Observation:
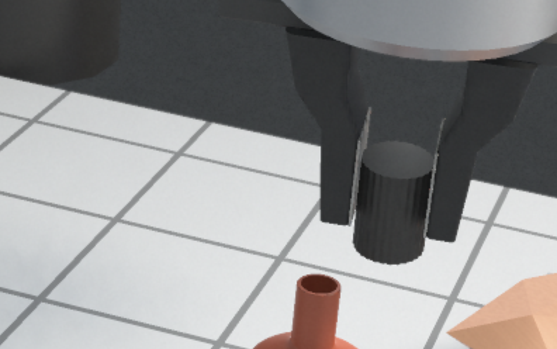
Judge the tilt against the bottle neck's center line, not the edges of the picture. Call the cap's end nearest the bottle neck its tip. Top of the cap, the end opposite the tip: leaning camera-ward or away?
Camera-ward

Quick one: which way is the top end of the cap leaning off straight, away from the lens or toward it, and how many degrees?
Toward the lens, 5°

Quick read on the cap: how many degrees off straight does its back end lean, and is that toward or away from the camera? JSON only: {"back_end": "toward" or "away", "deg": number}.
{"back_end": "toward", "deg": 5}

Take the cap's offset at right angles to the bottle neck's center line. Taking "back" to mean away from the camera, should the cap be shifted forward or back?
forward

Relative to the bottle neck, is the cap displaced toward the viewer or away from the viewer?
Away from the viewer

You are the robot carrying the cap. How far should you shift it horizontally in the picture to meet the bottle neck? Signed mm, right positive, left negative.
-15 mm

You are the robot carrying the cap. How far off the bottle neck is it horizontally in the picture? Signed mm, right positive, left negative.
+15 mm
